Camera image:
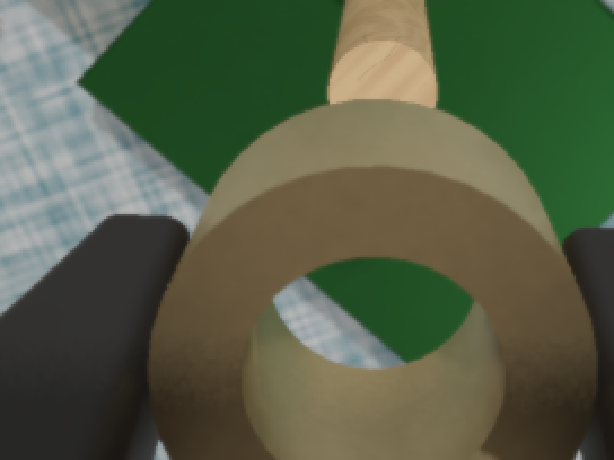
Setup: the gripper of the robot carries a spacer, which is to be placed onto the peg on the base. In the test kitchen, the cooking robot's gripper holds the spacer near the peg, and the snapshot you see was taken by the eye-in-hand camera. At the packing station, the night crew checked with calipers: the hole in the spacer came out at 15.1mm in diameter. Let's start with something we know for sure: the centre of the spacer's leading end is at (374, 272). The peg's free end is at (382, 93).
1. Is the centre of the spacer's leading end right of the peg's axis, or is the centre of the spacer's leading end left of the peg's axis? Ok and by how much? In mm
0.3 mm left

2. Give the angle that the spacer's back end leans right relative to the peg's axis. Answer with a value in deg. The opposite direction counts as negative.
1

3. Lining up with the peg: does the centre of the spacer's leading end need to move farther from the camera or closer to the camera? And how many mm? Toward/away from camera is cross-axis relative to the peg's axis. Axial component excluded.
1.0 mm closer

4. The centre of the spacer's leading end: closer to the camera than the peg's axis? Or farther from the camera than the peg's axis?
Farther

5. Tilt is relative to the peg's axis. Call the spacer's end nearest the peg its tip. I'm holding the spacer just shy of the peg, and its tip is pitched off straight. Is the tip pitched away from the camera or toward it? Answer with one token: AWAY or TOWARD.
AWAY

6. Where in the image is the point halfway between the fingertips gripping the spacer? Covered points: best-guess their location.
(375, 268)

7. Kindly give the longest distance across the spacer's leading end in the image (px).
359

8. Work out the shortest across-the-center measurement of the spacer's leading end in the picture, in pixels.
333

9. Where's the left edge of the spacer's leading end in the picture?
(193, 268)

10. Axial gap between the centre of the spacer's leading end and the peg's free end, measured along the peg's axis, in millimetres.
39.3 mm

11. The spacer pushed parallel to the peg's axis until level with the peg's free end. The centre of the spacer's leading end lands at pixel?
(379, 102)

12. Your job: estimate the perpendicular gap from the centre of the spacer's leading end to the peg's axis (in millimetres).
1.1
